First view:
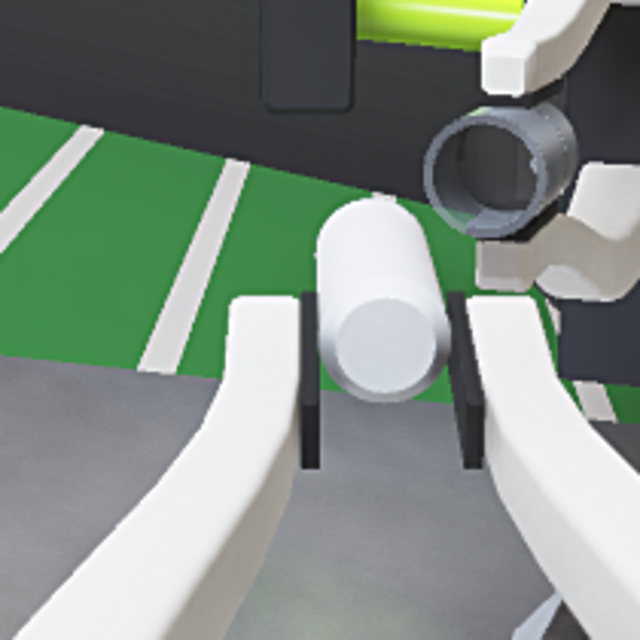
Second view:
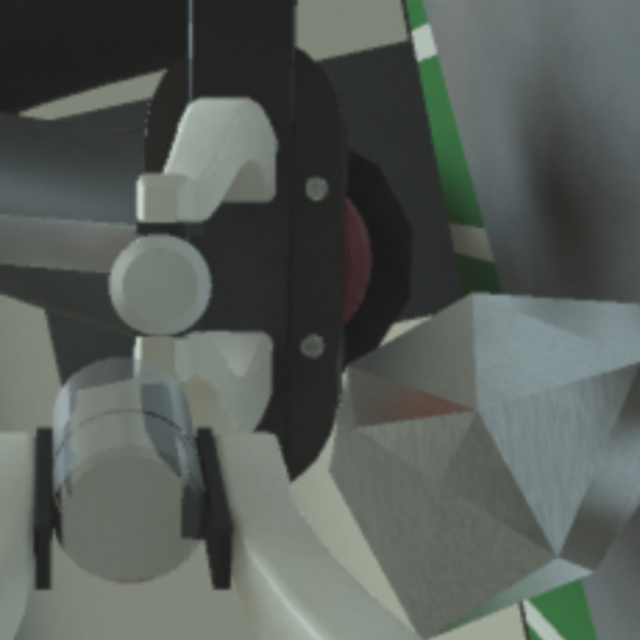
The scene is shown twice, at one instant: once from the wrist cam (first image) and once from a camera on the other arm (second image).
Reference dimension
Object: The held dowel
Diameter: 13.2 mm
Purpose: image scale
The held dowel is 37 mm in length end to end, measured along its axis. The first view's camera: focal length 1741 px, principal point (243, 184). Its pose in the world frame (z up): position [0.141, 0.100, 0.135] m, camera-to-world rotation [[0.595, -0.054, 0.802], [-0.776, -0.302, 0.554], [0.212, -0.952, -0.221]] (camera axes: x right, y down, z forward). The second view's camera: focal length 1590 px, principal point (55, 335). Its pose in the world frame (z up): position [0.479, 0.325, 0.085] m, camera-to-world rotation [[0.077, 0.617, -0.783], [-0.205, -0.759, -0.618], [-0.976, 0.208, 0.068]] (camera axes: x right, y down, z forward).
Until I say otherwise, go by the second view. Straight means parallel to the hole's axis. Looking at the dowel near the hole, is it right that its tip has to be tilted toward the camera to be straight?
No

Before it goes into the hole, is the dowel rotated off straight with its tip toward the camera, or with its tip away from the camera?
It's rotated with its tip toward the camera.

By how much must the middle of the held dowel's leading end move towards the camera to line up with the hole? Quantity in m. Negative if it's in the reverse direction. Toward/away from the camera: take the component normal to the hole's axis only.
-0.007

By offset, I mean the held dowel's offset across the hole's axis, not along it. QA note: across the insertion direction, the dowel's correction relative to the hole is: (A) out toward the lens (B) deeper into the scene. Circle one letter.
B
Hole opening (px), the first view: (484, 176)
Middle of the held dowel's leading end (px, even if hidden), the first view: (371, 249)
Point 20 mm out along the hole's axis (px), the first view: (446, 202)
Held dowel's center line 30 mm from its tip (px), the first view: (382, 324)
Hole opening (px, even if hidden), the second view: (121, 420)
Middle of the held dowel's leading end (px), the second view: (160, 285)
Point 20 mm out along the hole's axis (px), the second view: (115, 354)
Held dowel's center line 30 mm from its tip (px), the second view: (157, 279)
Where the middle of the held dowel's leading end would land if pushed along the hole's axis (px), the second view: (172, 355)
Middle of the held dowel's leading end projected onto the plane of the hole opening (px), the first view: (421, 216)

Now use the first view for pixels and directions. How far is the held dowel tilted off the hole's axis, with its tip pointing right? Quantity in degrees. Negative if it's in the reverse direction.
-18
